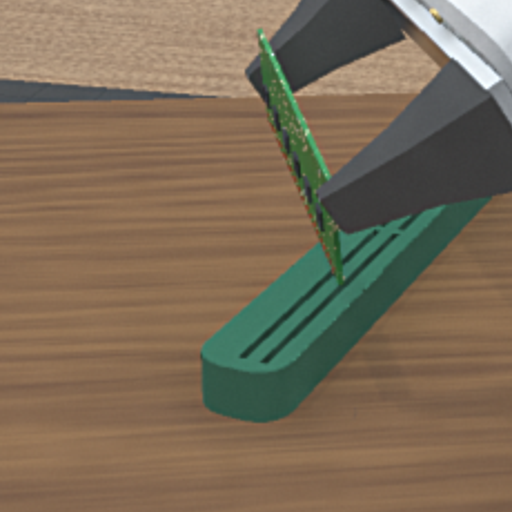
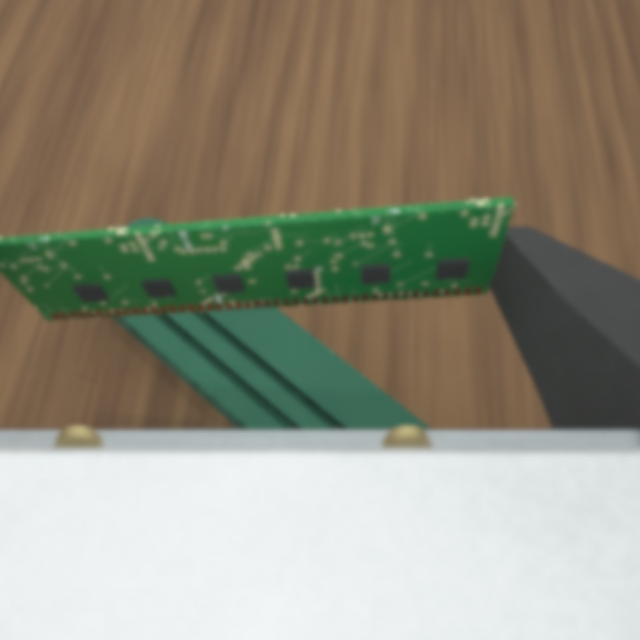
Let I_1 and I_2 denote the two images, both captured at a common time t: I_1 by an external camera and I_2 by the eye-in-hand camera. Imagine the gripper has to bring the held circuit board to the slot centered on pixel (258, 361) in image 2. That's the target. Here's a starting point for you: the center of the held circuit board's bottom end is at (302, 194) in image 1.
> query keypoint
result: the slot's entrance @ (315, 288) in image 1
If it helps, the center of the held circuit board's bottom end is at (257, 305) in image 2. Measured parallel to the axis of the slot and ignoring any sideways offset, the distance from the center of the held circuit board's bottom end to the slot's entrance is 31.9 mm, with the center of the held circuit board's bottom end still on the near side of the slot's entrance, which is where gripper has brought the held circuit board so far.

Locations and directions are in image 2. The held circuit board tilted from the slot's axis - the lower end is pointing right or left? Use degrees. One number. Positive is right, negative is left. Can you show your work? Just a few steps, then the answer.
Lower end at (257, 305)
30 mm back along its center line: (232, 231)
If it were straight, that would be at (260, 250)
The difference has a component of 28.1 px left
At about 5.83 px/mm, that's 28.1 / 5.83 = 4.8 mm
Its back end leans asin(4.8 / 30) = 9° that way, so its lower end points right
Answer: 9

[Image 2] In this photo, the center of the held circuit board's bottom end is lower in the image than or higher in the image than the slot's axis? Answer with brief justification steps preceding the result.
Lower end at (257, 305), slot at (258, 361)
Gap along the axis ≈ 31.9 mm
Pushed straight in, it lands at (254, 344)
Its miss has a component of 17.0 px up in the image
Scale that way ≈ 4.05 px/mm
Offset = 17.0 / 4.05 = 4.2 mm
Answer: higher

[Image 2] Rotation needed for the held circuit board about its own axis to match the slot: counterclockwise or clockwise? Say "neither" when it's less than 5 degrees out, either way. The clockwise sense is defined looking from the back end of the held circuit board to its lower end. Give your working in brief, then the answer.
Across its lower end, its midline runs from (58, 317) to (474, 292)
Matched to the slot, that would run from (118, 207) to (449, 441)
So it's rolled about 39° counterclockwise
Answer: clockwise

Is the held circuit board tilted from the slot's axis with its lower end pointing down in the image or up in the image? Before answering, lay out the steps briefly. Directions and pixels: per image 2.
Lower end at (257, 305)
30 mm back along its center line: (232, 231)
If it were straight, that would be at (260, 250)
The difference has a component of 20.0 px up in the image
At about 5.4 px/mm, that's 20.0 / 5.4 = 3.7 mm
Its back end leans asin(3.7 / 30) = 7° that way, so its lower end points down in the image
Answer: down

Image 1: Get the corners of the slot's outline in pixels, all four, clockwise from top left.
(239, 354), (372, 231), (379, 232), (247, 356)

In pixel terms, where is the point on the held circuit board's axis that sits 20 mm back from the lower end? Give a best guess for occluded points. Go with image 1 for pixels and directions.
(296, 137)

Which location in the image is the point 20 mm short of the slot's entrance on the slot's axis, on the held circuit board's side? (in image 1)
(315, 228)

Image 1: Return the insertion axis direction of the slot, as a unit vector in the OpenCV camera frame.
[-0.02, 0.94, 0.35]

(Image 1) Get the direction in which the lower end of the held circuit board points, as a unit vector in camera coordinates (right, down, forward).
[0.05, 0.85, 0.52]

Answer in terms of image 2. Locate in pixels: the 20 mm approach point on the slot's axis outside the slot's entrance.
(260, 340)

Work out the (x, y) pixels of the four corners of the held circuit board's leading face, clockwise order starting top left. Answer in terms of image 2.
(59, 313), (473, 288), (474, 295), (57, 320)

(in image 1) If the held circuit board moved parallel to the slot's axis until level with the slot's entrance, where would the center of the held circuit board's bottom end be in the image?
(302, 291)
